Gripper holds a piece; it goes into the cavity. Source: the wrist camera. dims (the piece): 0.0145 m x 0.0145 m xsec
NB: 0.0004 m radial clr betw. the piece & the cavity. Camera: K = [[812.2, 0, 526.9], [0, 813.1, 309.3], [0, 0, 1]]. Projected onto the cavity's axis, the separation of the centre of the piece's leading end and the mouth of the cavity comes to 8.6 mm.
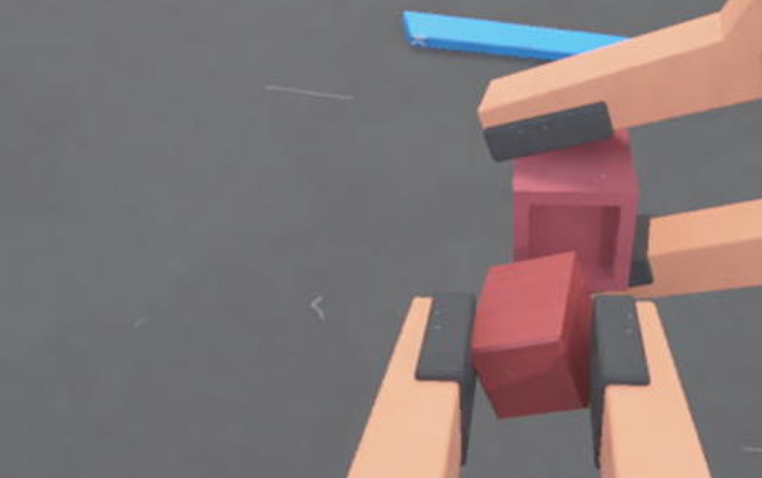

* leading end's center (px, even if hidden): (545, 292)
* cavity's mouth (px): (572, 243)
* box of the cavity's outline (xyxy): [527, 204, 621, 279]
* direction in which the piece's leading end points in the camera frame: [0.14, -0.63, 0.77]
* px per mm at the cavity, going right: 5.9
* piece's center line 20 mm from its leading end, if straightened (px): (546, 376)
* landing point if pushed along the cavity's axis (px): (545, 261)

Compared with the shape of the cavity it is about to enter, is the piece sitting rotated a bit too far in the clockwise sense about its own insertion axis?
No

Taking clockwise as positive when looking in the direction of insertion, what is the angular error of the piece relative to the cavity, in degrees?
-19°

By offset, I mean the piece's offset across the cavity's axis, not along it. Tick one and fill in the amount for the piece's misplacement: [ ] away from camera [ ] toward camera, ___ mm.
Away from camera, 3.7 mm

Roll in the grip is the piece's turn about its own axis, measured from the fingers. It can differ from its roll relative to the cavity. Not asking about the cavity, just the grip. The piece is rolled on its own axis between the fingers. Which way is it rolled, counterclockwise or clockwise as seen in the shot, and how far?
Counterclockwise, 19°

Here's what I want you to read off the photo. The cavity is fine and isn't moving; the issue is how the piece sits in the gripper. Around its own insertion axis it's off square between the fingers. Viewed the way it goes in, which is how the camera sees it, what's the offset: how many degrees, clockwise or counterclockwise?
19 degrees counterclockwise

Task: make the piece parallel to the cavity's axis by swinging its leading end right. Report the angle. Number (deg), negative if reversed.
-8

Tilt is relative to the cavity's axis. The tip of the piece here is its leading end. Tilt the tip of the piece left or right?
Left
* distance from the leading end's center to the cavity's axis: 6.0 mm
